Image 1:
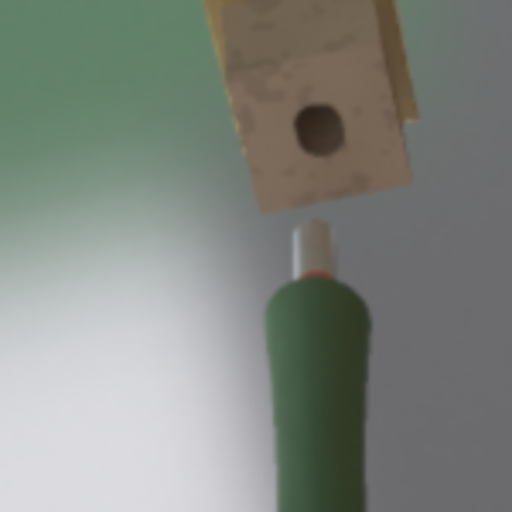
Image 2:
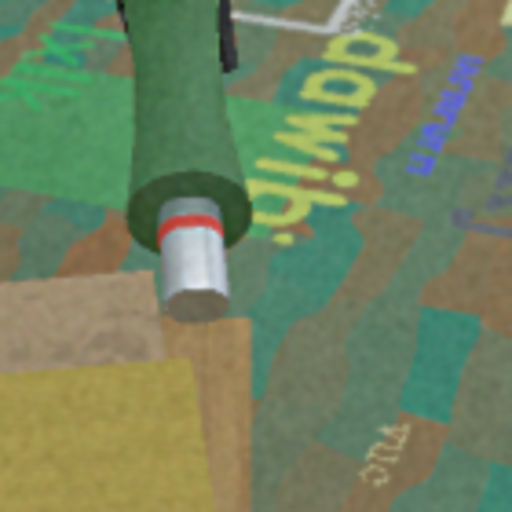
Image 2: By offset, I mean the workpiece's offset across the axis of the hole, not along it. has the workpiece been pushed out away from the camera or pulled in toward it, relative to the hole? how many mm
pulled in toward the camera, 1.9 mm
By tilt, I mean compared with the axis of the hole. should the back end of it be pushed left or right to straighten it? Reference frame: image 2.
left
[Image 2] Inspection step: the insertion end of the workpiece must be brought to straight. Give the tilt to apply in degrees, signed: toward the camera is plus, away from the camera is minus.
3°
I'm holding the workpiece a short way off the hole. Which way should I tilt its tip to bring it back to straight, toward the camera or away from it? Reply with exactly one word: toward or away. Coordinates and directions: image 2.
toward
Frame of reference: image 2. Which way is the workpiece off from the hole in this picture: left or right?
right
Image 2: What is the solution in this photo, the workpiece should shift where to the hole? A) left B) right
A
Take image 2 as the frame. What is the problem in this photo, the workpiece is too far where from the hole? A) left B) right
B
